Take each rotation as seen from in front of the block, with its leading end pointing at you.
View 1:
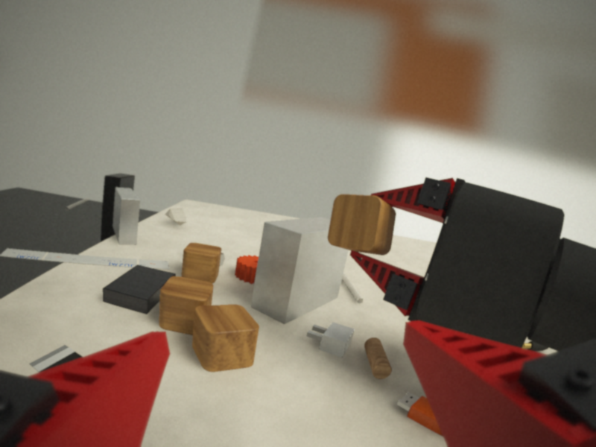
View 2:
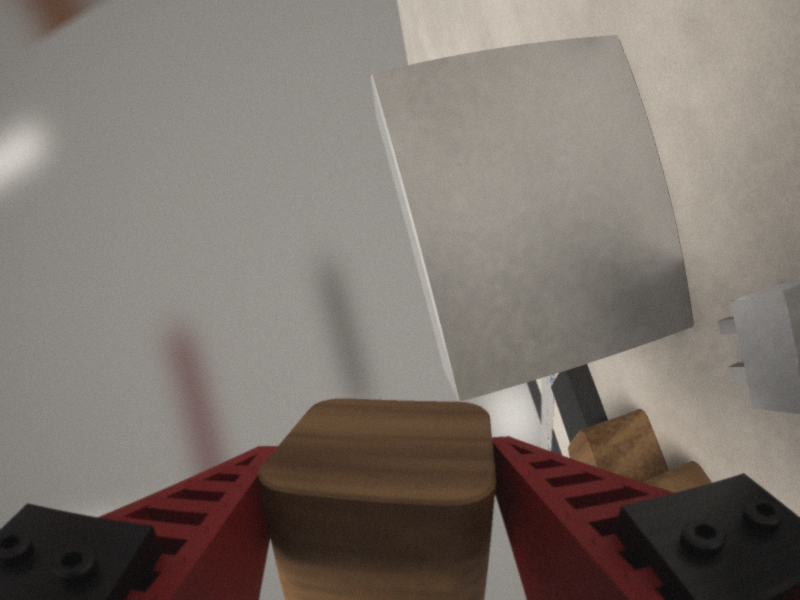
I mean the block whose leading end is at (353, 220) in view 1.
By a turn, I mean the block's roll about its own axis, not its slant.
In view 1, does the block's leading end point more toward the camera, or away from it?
toward

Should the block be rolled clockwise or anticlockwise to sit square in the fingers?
clockwise

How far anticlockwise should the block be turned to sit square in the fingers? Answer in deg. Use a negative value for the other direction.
-11

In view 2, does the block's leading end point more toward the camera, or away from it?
away
